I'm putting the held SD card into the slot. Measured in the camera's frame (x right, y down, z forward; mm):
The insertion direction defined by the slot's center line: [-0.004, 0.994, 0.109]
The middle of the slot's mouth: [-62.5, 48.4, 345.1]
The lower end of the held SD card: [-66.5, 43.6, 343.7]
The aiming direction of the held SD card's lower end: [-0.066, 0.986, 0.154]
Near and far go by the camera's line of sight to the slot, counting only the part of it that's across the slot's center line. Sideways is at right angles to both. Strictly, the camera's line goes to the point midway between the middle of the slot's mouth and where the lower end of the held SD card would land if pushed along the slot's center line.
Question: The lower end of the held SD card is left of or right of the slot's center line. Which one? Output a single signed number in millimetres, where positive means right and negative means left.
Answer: -4.1
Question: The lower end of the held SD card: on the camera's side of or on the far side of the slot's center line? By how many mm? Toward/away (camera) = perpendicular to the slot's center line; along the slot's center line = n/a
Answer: Camera's side, 0.1 mm
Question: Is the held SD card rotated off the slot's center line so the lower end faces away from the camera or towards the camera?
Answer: Away
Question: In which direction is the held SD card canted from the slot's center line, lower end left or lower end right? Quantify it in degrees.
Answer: Left, 3 degrees
